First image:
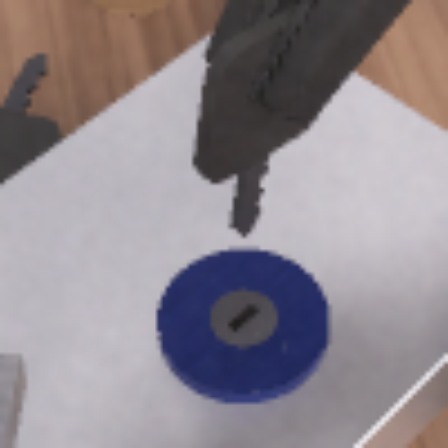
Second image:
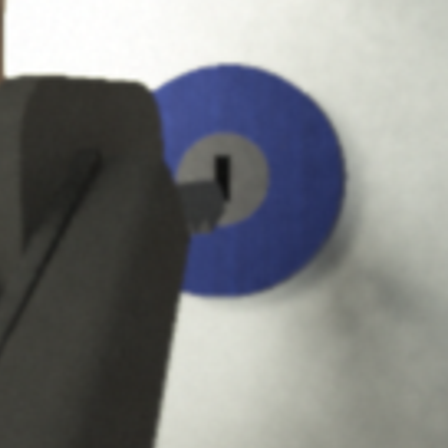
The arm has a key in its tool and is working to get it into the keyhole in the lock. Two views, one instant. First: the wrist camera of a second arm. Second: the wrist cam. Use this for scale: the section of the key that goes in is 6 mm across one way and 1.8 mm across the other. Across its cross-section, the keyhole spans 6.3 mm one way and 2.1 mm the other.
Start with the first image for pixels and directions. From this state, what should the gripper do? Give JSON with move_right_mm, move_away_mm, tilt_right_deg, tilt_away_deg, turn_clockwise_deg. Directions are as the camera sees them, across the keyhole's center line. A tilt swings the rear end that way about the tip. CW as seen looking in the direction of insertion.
{"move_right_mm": -0.2, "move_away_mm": -6.4, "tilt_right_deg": -7, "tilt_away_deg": -5, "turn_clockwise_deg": -2}
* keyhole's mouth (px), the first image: (243, 317)
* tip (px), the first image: (243, 232)
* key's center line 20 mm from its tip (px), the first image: (258, 147)
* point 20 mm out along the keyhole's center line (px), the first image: (243, 250)
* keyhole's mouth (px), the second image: (222, 178)
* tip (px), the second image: (216, 204)
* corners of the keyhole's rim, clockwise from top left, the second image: (214, 155), (230, 154), (231, 202), (215, 203)
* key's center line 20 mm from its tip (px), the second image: (146, 221)
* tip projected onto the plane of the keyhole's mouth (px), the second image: (256, 213)
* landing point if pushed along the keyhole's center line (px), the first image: (244, 288)
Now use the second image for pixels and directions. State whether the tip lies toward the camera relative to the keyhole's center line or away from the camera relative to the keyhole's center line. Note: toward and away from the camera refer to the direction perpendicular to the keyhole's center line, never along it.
toward
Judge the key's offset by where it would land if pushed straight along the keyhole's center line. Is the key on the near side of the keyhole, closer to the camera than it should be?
Yes
